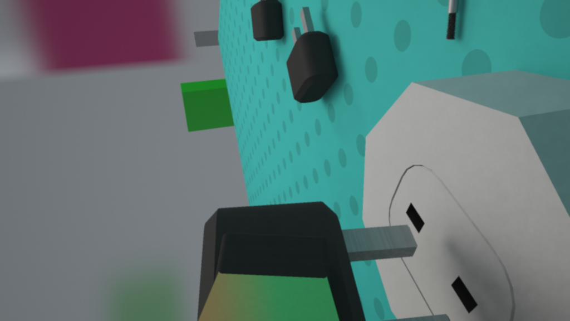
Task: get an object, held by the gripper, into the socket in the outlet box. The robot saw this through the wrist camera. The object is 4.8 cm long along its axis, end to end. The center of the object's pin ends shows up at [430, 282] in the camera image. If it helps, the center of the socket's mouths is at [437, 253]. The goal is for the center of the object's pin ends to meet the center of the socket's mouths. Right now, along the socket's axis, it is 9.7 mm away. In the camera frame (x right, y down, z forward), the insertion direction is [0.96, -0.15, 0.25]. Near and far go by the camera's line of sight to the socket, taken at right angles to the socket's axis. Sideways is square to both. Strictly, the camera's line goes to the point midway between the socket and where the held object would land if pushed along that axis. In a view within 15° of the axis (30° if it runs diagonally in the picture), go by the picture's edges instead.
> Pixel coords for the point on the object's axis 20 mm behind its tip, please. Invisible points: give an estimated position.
[340, 290]

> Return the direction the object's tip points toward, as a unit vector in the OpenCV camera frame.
[0.99, -0.05, 0.10]

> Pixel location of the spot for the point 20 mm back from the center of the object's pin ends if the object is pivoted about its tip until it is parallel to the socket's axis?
[345, 306]

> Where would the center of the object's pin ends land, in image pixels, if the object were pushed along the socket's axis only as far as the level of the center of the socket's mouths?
[467, 272]

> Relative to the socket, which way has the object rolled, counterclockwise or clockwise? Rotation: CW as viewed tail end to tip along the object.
Counterclockwise

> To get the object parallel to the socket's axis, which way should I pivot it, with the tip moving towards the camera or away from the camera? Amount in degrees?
6° away

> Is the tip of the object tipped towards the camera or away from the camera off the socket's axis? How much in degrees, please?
6° towards

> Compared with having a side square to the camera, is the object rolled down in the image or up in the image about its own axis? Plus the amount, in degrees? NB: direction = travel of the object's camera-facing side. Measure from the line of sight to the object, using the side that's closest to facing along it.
27° up

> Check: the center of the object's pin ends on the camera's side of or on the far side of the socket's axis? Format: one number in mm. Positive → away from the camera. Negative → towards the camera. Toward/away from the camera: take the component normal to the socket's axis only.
-8

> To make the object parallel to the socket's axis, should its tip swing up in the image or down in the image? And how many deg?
9° up
